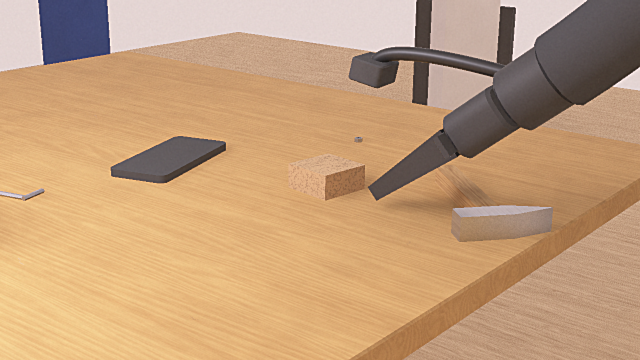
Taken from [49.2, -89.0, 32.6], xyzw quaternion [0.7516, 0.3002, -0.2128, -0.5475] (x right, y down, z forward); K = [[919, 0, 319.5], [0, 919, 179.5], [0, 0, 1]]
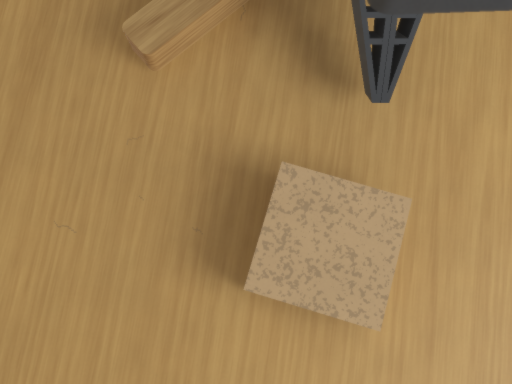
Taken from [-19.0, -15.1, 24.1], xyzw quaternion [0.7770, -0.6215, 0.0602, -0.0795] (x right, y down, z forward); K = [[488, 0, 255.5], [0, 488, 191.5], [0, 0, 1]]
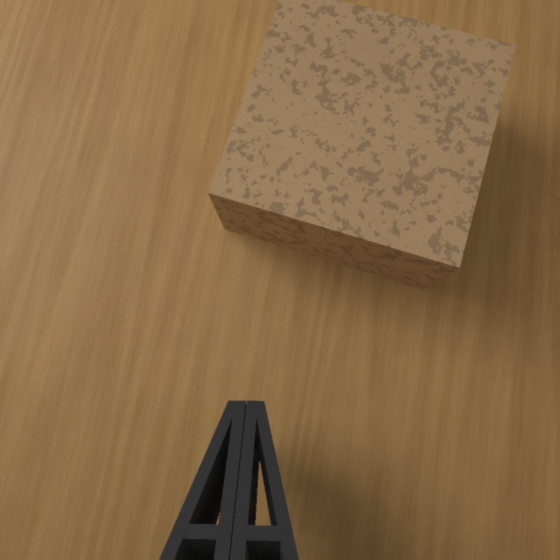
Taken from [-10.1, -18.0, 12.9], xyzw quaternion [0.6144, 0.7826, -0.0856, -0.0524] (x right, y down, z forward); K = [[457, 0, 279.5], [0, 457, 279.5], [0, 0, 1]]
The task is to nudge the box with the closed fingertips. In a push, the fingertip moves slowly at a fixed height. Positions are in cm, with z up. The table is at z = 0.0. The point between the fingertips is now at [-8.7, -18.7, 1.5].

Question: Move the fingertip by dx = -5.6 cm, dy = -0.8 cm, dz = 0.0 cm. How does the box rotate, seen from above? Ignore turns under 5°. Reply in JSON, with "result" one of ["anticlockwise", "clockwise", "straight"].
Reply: {"result": "clockwise"}
